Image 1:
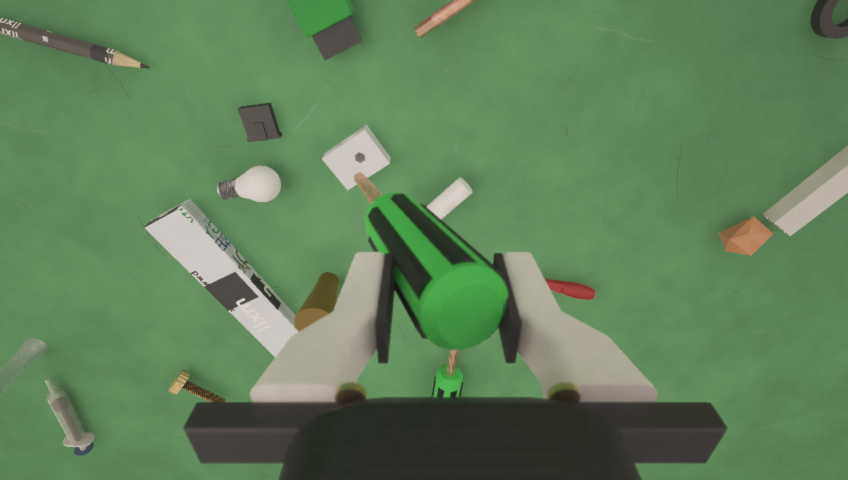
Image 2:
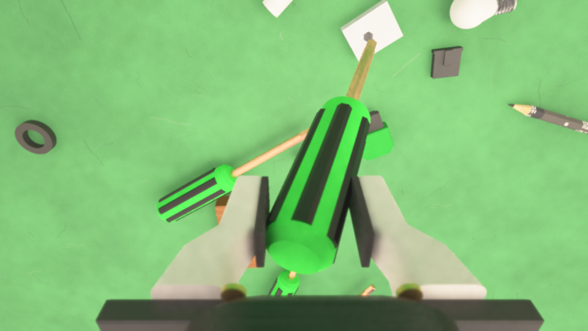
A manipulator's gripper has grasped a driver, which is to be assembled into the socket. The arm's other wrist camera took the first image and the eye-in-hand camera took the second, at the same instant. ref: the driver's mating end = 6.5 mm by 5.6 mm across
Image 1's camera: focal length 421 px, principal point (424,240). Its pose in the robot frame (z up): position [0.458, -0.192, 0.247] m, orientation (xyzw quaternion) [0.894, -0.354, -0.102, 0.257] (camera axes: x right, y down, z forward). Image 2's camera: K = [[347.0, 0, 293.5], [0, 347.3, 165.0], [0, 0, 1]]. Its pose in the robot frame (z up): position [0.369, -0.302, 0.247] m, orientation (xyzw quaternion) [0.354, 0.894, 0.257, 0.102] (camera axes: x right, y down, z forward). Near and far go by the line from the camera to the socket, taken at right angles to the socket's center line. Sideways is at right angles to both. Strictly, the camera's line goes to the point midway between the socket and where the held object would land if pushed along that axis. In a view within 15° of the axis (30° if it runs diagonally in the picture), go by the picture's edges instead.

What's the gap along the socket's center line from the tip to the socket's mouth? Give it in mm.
26 mm

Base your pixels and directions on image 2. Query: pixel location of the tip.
(371,43)

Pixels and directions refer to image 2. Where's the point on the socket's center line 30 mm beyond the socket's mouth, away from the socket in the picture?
(377,48)

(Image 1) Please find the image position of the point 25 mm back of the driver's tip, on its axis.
(367,187)

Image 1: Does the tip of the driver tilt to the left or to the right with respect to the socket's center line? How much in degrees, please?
12° left

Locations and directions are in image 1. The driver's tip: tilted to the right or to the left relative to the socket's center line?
Left

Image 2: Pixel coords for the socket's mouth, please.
(368,36)

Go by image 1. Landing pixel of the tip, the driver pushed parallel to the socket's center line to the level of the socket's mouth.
(364,160)

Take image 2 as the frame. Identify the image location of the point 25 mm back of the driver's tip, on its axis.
(364,62)

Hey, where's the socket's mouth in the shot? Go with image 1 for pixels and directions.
(359,157)

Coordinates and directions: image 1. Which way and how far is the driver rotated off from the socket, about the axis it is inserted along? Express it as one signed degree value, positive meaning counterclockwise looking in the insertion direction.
-14°

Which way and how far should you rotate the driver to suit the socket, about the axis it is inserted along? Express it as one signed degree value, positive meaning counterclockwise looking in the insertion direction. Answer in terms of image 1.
+14°

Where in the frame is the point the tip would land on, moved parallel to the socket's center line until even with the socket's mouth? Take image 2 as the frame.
(364,34)

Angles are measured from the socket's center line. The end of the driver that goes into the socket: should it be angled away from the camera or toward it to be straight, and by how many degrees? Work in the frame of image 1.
Toward the camera, 17°

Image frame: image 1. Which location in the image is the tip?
(359,177)
